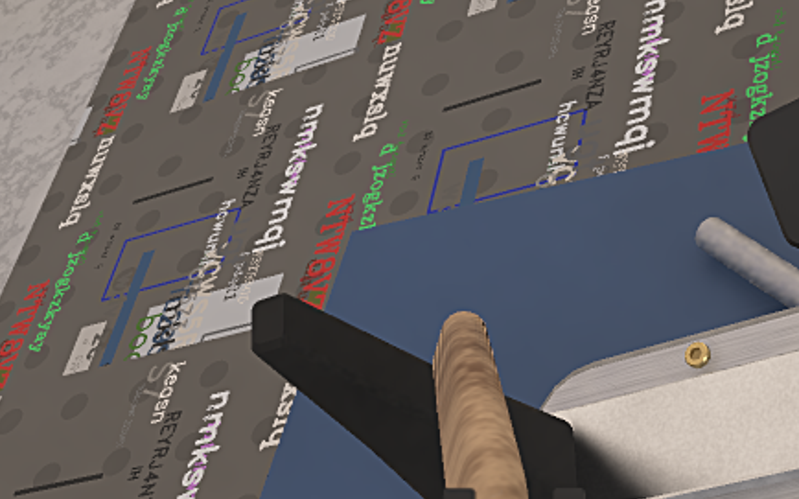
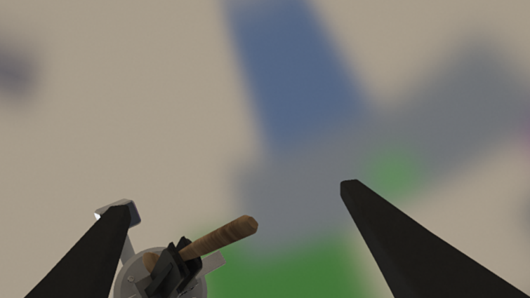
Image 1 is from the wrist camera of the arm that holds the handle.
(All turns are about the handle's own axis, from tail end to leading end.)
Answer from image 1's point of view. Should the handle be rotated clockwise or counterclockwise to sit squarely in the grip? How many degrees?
counterclockwise, 16.5°

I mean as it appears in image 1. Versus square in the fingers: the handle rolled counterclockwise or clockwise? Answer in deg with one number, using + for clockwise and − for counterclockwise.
16.5

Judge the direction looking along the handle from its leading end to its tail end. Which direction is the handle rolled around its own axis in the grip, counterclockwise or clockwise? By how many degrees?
counterclockwise, 16.5°
